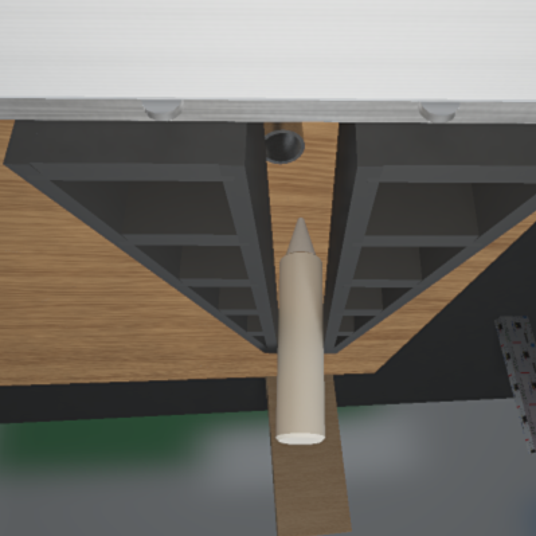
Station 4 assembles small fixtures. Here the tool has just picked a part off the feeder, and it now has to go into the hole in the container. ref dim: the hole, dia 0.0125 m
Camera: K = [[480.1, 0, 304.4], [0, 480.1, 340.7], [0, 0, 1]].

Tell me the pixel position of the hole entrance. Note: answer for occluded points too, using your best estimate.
(281, 147)

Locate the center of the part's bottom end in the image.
(300, 219)

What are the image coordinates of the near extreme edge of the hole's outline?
(279, 133)

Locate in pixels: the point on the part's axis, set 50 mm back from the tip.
(300, 349)

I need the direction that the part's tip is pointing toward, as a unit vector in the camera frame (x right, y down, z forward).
[0.00, -0.93, 0.36]

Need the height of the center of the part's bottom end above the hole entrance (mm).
10 mm

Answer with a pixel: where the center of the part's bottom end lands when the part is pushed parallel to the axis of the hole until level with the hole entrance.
(298, 195)

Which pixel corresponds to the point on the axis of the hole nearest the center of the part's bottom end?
(284, 174)

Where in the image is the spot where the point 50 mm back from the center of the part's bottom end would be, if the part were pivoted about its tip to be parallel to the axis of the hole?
(315, 348)

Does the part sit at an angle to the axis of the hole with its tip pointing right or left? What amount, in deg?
right, 6°

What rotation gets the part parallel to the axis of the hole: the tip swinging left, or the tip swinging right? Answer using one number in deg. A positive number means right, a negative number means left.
-6

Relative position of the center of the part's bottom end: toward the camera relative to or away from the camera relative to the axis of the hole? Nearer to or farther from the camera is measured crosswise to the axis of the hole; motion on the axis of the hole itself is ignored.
away

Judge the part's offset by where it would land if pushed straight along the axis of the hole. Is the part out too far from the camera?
Yes
